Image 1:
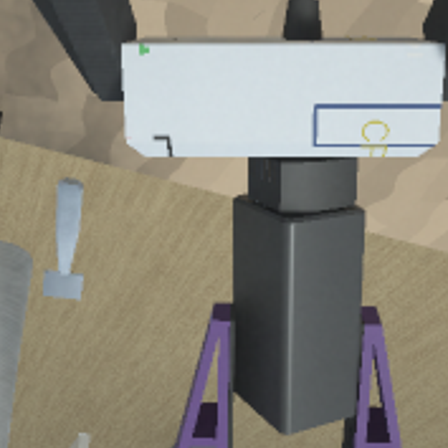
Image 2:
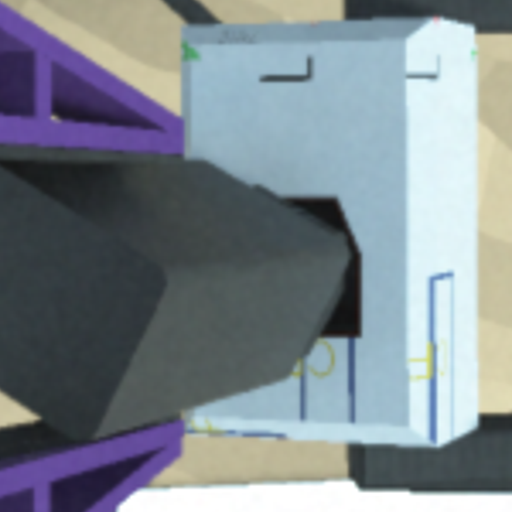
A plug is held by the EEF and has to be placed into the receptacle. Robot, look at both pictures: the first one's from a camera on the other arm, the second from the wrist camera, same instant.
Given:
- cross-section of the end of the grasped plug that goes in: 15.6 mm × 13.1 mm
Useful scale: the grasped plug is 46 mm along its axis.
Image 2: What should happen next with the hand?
Roll the plug 29° anticlockwise, as seen from its tail end. Then push it straight in.
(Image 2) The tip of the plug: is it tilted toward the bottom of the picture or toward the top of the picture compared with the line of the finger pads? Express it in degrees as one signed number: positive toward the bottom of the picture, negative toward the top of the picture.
-2
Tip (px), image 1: (298, 152)
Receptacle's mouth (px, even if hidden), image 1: (300, 140)
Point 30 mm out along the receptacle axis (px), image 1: (296, 310)
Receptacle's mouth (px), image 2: (284, 266)
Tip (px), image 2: (277, 264)
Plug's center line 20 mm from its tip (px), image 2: (188, 277)
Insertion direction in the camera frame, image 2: [0.30, -0.03, 0.95]
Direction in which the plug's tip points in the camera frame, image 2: [0.30, -0.03, 0.95]
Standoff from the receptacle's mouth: 1.9 mm
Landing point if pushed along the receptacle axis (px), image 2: (284, 263)
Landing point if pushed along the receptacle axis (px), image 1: (298, 140)
